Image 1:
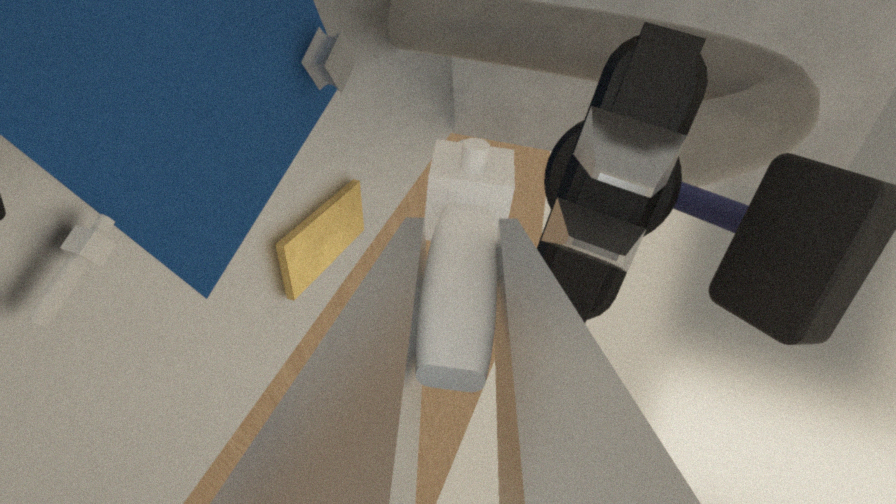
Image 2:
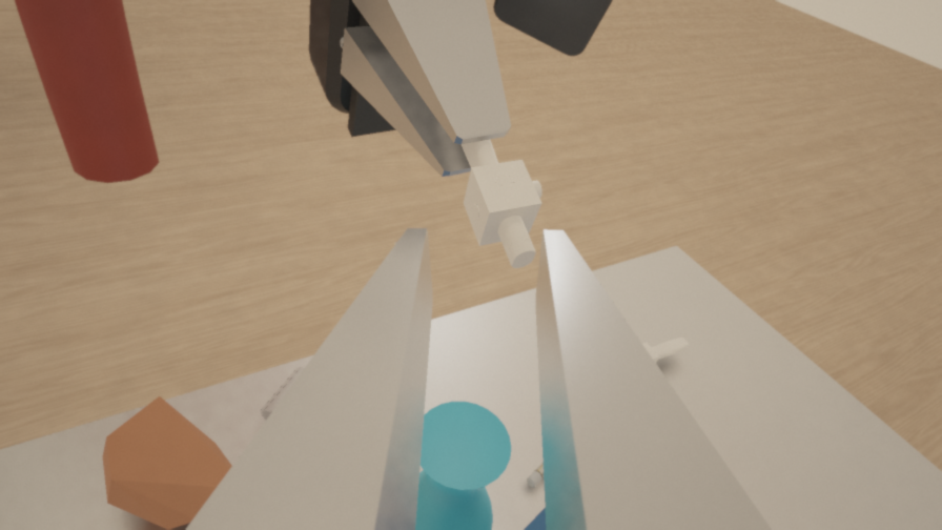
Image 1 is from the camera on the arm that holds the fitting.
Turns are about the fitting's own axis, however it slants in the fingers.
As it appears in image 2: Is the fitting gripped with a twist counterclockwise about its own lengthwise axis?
yes
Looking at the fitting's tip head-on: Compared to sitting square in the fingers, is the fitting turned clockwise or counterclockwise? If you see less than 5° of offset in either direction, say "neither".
counterclockwise
